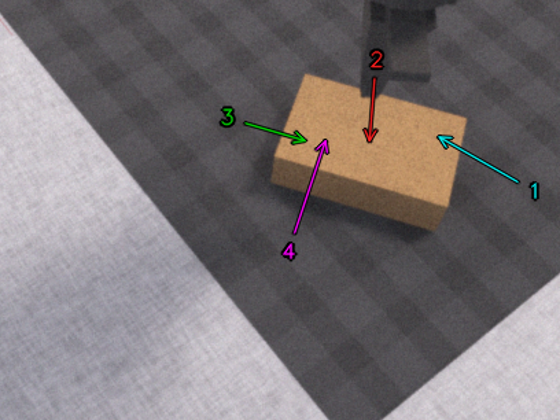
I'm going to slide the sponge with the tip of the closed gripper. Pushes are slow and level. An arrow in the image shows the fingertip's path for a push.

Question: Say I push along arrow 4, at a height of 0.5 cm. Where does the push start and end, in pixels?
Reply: From [294, 233] to [325, 140]

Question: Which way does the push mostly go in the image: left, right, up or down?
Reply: up

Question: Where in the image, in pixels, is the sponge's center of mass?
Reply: [368, 150]

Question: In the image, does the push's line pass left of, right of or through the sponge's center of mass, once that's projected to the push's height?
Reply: Left of it

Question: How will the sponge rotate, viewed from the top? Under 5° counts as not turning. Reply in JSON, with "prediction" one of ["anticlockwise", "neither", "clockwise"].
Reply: {"prediction": "clockwise"}
